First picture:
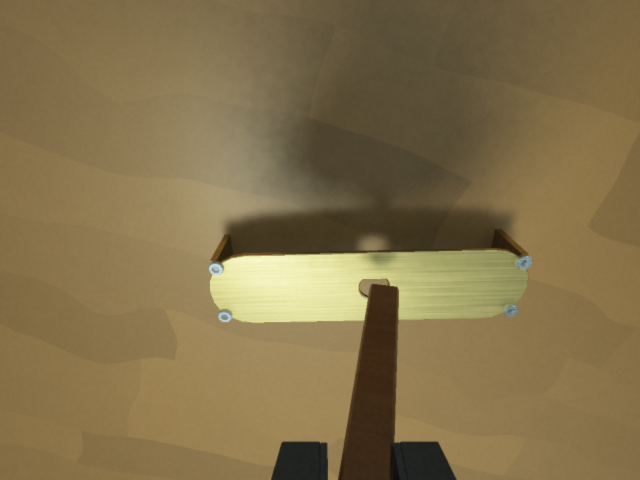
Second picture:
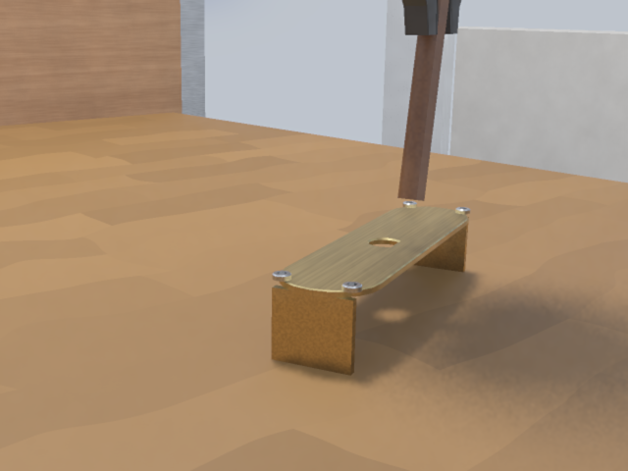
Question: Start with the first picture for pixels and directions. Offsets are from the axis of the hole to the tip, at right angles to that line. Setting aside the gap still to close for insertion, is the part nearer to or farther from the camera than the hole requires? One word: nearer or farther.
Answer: nearer

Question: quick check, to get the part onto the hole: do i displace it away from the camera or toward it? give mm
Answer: away from the camera, 10 mm

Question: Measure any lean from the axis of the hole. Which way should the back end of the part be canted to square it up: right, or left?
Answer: It should be canted right.

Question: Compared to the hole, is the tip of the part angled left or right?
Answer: Right.

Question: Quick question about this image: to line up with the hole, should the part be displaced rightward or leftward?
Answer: It should be displaced leftward.

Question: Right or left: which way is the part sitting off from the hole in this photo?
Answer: right

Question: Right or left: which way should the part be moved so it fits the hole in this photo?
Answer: left
